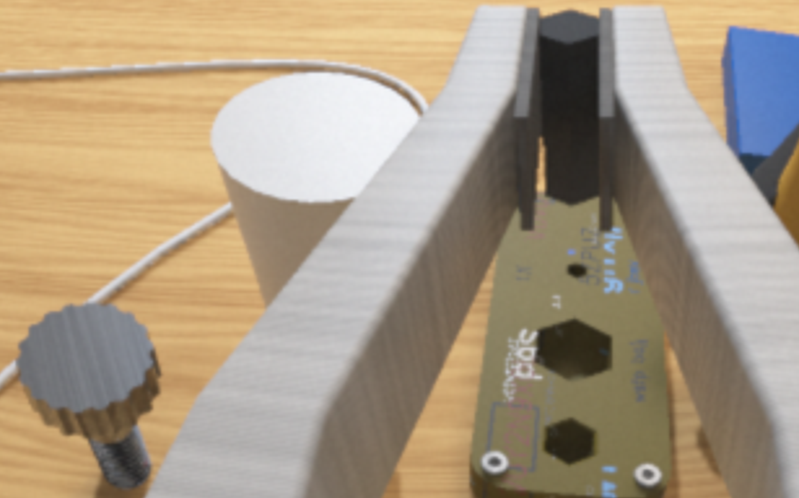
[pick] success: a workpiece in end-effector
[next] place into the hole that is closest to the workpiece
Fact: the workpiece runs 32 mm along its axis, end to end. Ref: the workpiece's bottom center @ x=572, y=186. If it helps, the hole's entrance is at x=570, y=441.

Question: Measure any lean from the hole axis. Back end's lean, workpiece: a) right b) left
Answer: b
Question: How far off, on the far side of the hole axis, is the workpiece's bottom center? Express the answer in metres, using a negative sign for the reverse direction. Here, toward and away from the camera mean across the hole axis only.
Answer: 0.002
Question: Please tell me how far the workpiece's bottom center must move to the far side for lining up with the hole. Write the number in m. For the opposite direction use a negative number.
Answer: -0.002
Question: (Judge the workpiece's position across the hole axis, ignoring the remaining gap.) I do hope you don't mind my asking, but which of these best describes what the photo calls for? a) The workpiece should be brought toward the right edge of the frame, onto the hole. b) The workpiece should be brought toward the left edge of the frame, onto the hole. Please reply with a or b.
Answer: a
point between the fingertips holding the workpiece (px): x=570, y=60
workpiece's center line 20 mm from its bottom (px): x=570, y=91
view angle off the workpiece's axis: 50 degrees
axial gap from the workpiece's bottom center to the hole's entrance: 0.072 m
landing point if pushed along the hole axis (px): x=538, y=427
